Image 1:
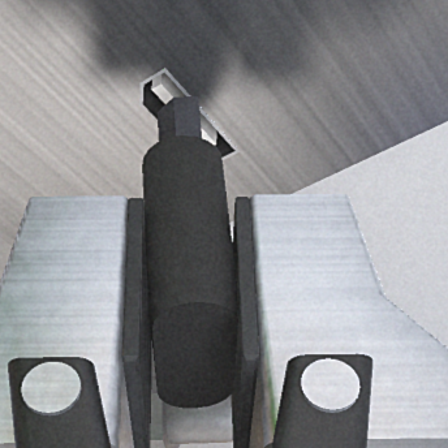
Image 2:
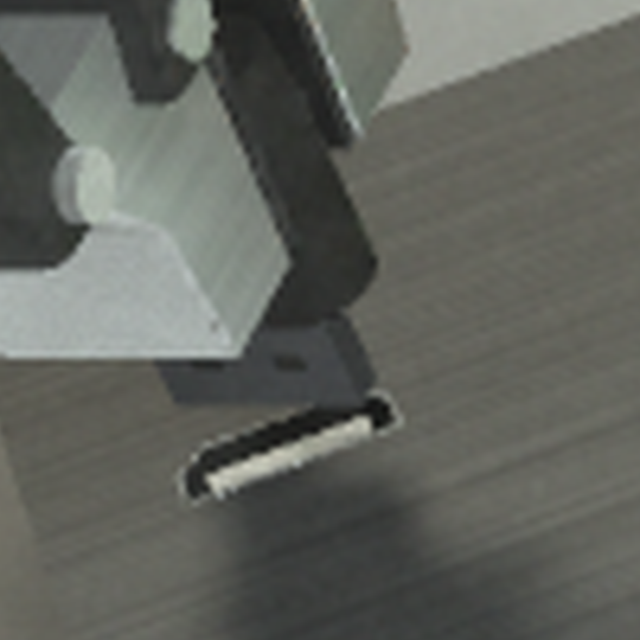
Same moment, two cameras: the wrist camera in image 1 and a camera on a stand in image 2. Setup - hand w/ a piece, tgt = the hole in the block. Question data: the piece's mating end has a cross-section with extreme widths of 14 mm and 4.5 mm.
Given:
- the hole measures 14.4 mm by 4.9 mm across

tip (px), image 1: (178, 142)
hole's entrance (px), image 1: (185, 122)
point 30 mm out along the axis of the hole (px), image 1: (177, 327)
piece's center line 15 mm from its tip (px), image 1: (186, 243)
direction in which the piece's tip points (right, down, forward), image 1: [-0.07, -0.83, 0.55]
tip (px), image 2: (282, 384)
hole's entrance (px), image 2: (285, 442)
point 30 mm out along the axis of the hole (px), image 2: (153, 84)
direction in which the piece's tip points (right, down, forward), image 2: [0.26, 0.72, 0.64]
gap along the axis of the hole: 4 mm
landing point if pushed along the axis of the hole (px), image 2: (301, 435)
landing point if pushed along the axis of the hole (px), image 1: (179, 116)

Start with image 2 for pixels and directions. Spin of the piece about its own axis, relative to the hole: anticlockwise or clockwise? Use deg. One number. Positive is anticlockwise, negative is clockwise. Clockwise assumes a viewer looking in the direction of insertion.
-35.7

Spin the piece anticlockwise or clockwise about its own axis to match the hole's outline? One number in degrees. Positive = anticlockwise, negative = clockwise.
35.7

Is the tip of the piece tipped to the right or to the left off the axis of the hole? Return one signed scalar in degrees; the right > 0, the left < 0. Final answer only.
4.2

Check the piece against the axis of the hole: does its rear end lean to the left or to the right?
left

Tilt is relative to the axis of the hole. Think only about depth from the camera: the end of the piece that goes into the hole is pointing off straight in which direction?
Away from the camera

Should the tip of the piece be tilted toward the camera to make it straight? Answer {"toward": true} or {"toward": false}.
{"toward": true}
